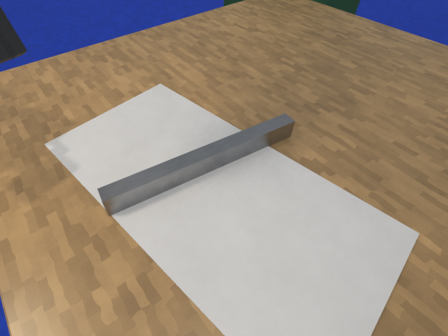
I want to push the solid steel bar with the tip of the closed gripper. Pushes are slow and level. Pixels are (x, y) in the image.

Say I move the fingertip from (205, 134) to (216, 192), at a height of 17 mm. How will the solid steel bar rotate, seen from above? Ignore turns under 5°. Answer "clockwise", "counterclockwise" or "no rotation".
clockwise
